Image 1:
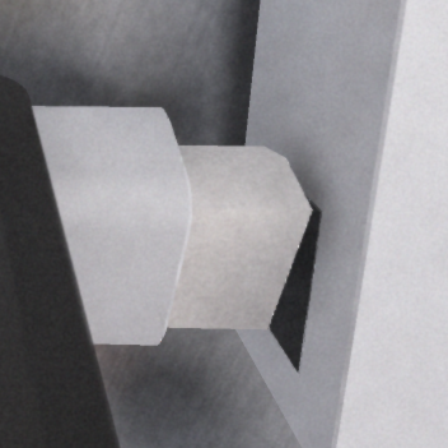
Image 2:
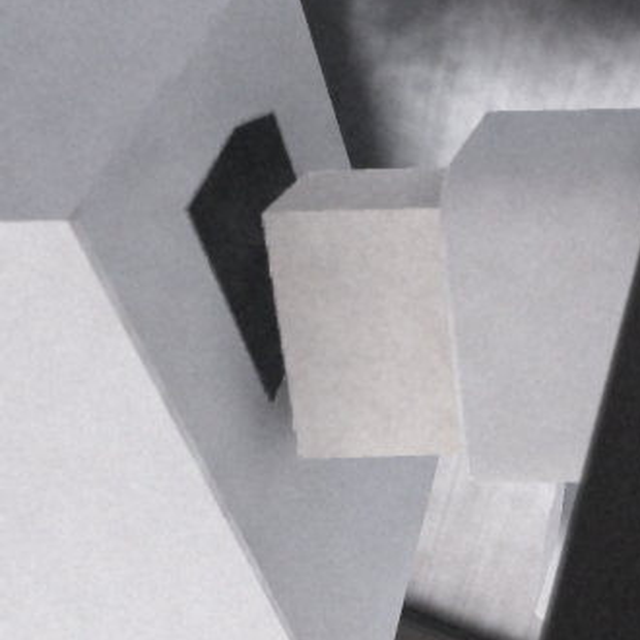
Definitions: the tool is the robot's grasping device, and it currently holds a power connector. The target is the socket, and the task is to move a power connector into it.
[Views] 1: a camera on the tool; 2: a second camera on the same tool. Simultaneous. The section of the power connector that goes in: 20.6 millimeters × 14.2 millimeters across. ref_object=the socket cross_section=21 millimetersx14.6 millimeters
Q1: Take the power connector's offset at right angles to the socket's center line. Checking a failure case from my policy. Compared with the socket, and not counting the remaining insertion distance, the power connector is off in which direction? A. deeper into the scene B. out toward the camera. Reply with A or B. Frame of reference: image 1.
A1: B
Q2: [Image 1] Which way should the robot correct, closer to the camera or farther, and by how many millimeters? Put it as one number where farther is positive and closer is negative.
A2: +3.1 mm
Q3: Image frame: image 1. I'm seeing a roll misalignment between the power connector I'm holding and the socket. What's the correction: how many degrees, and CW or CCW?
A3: 21° CCW
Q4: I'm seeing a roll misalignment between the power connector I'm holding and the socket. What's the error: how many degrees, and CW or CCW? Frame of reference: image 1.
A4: 21° CW
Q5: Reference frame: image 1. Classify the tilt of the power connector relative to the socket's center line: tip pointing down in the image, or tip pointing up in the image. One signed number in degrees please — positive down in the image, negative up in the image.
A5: 0
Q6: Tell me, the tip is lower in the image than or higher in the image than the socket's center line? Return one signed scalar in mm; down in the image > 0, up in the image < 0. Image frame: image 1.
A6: -4.3
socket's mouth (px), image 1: (284, 264)
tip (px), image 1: (270, 228)
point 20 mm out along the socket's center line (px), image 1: (125, 261)
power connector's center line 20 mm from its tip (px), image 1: (107, 226)
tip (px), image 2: (314, 295)
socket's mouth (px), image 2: (267, 242)
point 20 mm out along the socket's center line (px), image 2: (522, 236)
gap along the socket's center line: 2.6 mm
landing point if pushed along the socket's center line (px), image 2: (281, 296)
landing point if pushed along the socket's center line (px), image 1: (292, 228)
